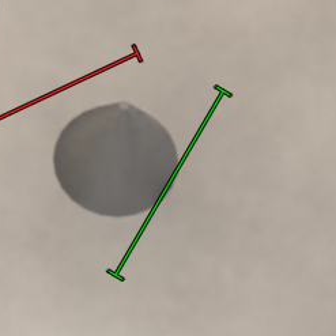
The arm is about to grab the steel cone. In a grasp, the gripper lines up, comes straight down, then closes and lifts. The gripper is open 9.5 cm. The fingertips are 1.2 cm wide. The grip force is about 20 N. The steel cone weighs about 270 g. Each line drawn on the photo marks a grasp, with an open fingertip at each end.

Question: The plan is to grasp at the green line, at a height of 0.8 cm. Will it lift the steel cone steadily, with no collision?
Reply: No.
